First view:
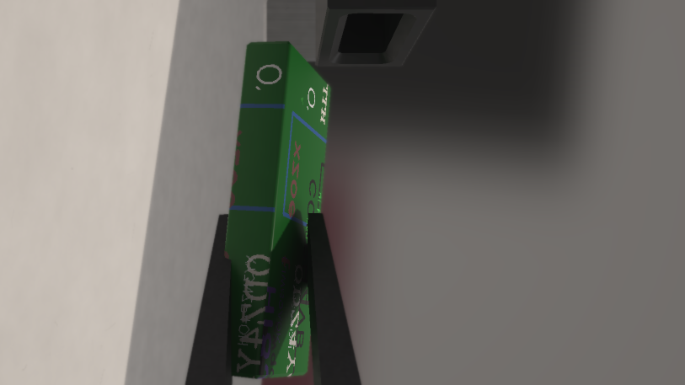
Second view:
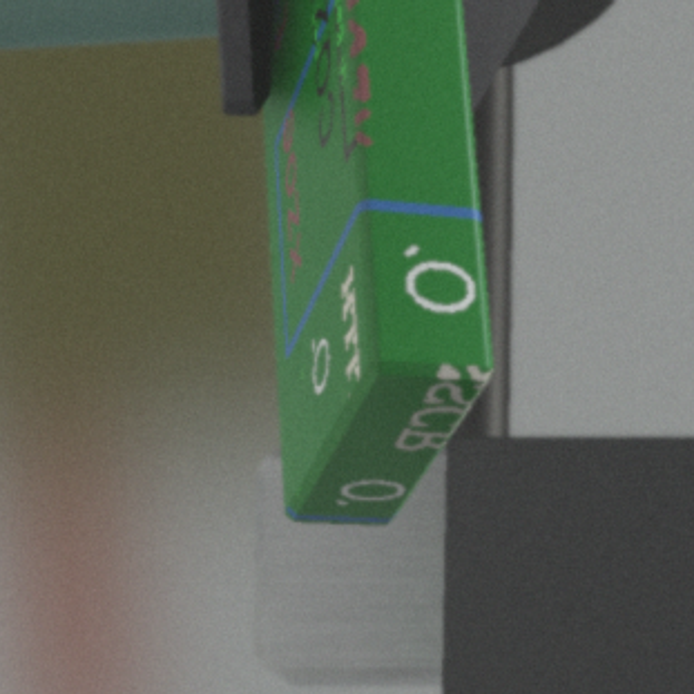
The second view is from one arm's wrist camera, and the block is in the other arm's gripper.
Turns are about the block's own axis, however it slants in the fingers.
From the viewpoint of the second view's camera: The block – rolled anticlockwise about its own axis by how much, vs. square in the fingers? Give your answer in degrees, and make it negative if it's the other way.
-19
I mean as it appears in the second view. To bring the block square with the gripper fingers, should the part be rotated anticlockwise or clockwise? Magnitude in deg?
19° anticlockwise
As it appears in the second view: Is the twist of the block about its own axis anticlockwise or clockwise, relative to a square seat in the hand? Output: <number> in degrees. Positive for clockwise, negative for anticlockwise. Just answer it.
19
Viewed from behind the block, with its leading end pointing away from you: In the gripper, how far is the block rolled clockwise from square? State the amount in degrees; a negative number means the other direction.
-19
